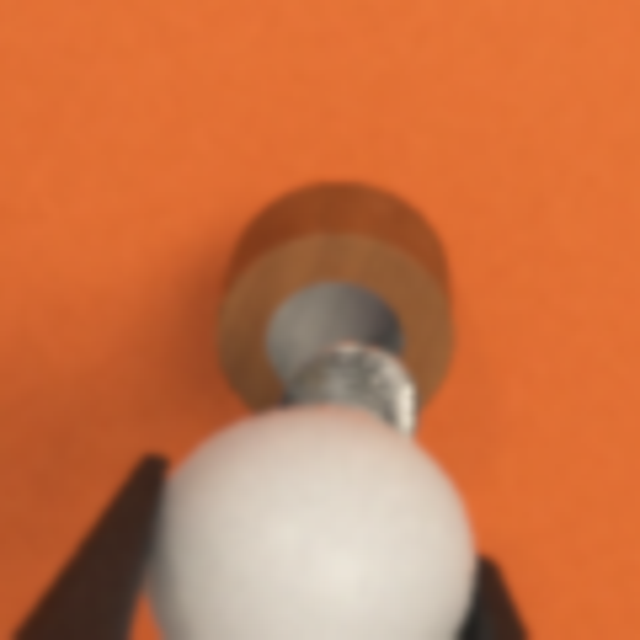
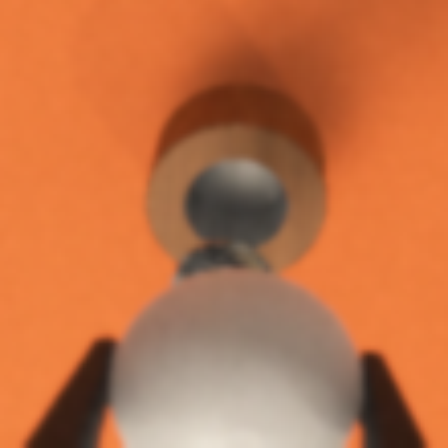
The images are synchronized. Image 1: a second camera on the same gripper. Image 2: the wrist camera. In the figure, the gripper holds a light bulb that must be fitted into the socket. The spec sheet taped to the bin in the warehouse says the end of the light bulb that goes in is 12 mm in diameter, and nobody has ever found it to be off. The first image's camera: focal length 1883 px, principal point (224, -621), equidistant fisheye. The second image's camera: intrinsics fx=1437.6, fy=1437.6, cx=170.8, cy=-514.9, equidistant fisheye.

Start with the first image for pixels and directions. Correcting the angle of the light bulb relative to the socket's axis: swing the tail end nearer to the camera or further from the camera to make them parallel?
Nearer

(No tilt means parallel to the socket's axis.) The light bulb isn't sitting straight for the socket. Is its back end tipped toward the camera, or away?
Away

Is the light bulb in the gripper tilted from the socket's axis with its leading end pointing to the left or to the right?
Right

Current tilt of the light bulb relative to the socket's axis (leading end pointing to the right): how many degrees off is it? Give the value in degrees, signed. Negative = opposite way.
+6

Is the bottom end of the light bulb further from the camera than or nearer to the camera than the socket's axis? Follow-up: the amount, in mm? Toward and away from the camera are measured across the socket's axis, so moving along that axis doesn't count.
Nearer, 2.2 mm

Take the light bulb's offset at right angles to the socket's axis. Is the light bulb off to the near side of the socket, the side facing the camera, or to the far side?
near
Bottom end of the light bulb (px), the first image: (352, 399)
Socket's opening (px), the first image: (335, 342)
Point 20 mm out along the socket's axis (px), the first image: (331, 437)
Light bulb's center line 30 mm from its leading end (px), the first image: (301, 588)
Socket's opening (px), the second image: (235, 206)
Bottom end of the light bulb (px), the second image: (221, 284)
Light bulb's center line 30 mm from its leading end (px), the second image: (237, 403)
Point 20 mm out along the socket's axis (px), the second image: (230, 277)
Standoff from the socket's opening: 16.8 mm
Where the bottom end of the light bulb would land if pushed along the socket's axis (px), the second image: (227, 224)
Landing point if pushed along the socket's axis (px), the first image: (354, 322)

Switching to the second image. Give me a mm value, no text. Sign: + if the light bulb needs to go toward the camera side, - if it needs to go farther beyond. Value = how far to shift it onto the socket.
2.7

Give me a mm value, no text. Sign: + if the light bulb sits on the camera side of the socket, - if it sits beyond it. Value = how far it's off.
-2.7
